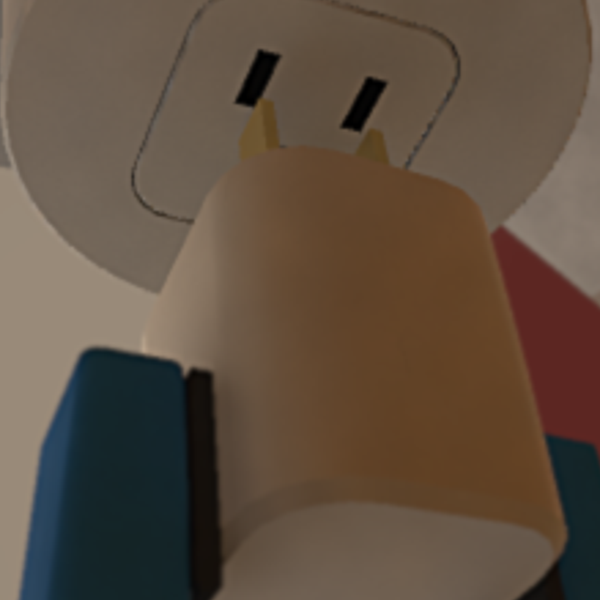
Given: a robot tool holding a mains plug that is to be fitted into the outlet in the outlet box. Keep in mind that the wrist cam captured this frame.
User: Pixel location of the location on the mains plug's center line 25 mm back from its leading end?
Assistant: [316, 341]
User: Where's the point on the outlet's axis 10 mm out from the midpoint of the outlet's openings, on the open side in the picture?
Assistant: [310, 187]
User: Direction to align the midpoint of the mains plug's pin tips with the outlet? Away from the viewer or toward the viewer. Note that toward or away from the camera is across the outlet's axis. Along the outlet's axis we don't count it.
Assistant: toward
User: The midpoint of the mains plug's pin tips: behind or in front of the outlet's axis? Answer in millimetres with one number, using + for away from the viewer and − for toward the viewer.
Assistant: 2.9
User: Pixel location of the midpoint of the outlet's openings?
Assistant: [293, 127]
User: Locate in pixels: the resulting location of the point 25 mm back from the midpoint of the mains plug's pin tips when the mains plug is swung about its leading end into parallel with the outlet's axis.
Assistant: [334, 338]
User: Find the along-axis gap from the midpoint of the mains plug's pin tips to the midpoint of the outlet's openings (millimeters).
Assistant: 3.2 mm
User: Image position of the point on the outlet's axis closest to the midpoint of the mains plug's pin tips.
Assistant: [298, 145]
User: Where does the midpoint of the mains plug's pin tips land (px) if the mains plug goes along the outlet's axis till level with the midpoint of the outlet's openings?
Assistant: [287, 149]
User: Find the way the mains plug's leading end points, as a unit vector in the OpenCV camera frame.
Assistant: [0.00, -0.80, 0.60]
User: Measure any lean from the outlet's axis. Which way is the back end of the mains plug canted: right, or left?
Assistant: It's canted left.
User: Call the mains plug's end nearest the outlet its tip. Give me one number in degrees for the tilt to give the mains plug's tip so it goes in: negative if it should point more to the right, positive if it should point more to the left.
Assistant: +4°
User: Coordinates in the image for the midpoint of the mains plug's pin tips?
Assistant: [292, 167]
